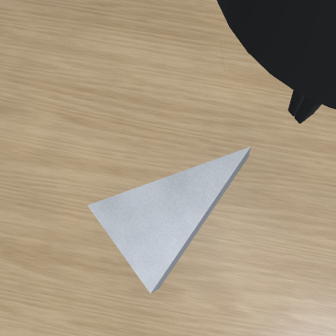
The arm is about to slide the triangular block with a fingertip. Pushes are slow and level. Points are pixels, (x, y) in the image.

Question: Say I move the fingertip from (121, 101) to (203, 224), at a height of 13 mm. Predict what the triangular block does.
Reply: It slides, and turns clockwise by about 45° (seen from above).

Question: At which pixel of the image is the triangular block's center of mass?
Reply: (167, 215)

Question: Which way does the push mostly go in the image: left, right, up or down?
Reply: down
